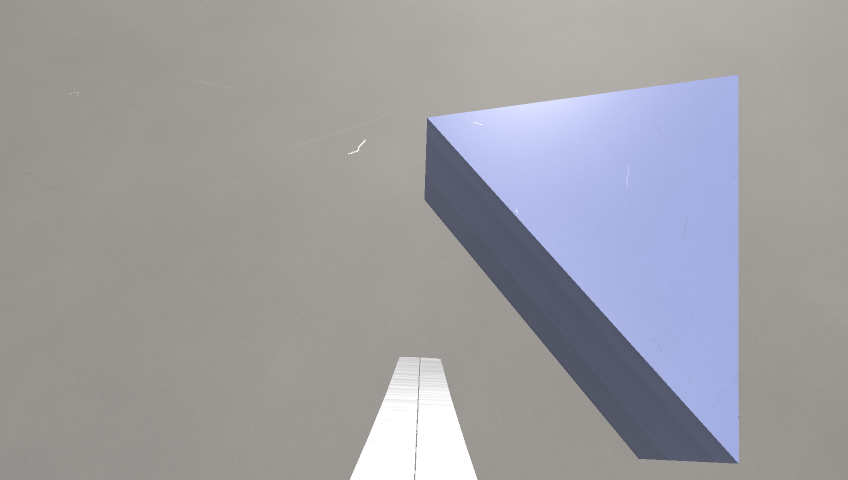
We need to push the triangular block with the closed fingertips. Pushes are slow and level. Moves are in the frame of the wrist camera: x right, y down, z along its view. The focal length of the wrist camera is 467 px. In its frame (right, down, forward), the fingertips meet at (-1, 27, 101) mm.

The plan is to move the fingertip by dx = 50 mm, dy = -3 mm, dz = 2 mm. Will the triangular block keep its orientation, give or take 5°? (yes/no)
no

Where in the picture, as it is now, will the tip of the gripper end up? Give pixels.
(645, 346)

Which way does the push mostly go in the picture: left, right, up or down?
right

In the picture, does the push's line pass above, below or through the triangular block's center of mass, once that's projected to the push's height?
Below it

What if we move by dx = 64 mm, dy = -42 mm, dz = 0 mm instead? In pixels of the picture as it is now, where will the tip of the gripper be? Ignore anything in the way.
(717, 169)

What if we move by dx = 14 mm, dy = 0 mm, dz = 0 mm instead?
(486, 365)

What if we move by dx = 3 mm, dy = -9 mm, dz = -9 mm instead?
(437, 329)
